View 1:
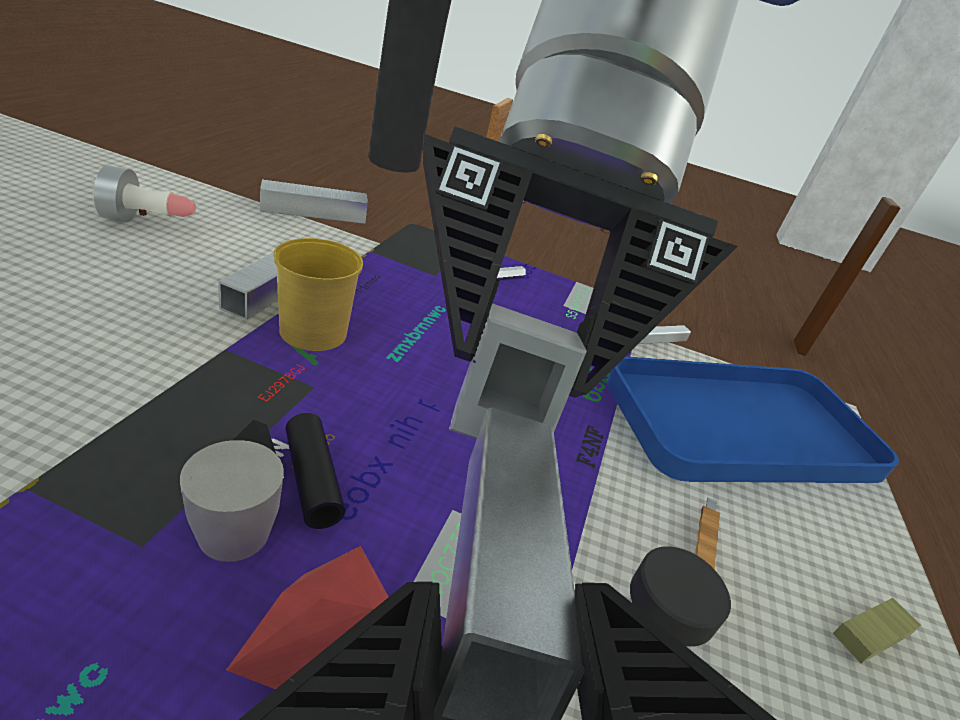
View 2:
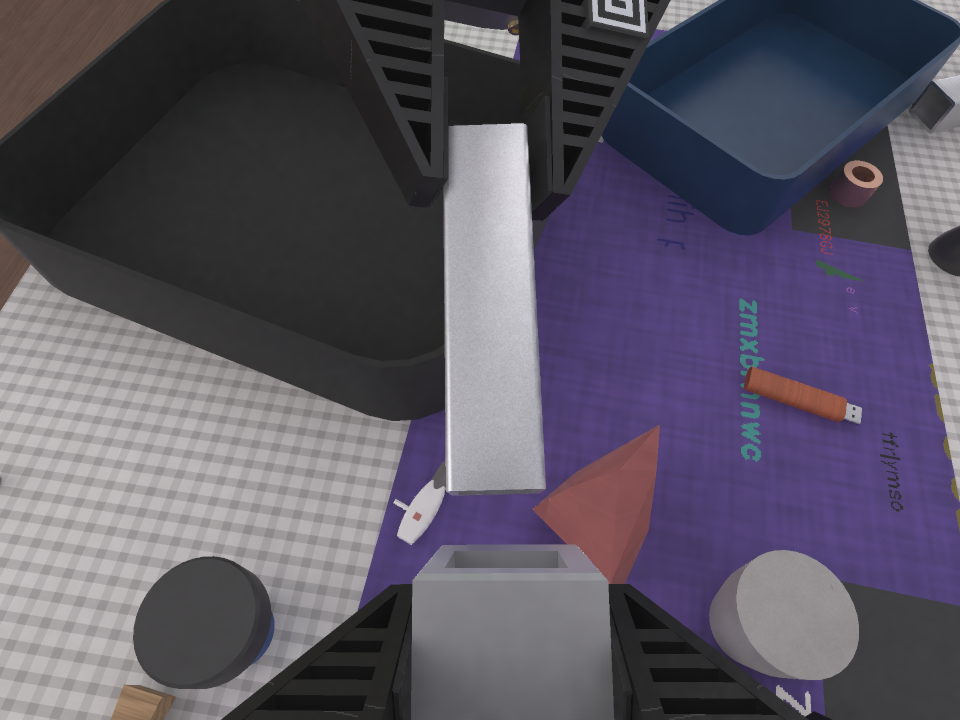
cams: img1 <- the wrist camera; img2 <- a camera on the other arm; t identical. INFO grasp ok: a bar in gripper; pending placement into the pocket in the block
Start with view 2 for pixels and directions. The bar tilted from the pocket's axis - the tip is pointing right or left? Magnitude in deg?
1° right
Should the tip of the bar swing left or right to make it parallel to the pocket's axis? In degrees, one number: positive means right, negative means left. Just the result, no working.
-1
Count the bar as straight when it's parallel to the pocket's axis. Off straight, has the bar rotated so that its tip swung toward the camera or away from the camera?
Toward the camera
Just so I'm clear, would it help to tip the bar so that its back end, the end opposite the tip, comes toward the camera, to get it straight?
Yes
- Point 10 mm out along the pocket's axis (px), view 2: (505, 503)
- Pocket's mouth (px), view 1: (520, 385)
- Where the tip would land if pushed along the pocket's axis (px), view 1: (510, 431)
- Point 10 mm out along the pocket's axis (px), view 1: (521, 395)
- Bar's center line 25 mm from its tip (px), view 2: (492, 378)
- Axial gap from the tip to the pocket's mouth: 11 mm
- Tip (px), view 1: (510, 446)
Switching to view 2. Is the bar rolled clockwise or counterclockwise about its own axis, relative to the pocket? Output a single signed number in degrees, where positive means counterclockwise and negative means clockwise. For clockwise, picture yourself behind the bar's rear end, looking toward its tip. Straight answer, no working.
1
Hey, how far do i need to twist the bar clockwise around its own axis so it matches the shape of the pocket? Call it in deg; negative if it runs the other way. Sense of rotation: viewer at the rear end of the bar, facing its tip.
1
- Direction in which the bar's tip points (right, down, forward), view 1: [0.06, -0.34, 0.94]
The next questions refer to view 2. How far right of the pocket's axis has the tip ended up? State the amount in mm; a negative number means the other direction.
-2
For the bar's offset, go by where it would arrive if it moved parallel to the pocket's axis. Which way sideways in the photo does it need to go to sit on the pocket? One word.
right
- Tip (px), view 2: (495, 492)
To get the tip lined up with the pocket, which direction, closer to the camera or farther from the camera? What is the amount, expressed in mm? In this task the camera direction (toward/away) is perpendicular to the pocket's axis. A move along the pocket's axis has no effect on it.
15 mm closer
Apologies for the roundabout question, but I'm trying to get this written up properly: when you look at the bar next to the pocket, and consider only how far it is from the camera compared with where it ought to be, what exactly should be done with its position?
Move it closer to the camera
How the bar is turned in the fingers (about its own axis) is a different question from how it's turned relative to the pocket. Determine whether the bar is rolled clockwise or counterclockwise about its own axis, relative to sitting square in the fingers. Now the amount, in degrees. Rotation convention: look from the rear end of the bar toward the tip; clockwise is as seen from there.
19° clockwise
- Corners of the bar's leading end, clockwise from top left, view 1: (488, 406), (554, 426), (532, 484), (467, 464)
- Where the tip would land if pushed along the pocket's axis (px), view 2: (496, 547)
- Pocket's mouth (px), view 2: (506, 558)
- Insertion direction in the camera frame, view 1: [0.05, -0.25, 0.97]
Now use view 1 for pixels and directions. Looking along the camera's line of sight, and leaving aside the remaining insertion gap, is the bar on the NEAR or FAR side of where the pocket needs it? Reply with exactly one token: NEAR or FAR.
FAR
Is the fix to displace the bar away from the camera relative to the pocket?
No
